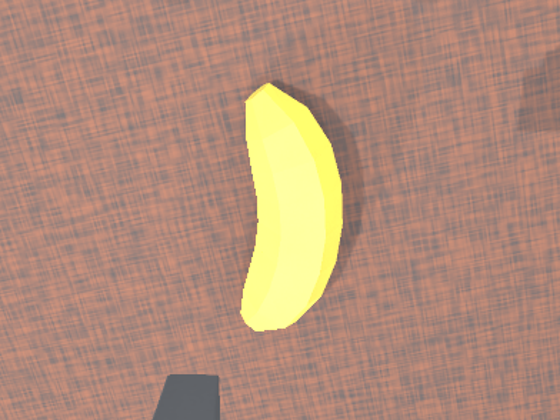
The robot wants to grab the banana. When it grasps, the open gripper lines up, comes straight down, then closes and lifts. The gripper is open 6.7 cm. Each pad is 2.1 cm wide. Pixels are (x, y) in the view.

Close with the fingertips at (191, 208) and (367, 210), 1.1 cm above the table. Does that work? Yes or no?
Yes
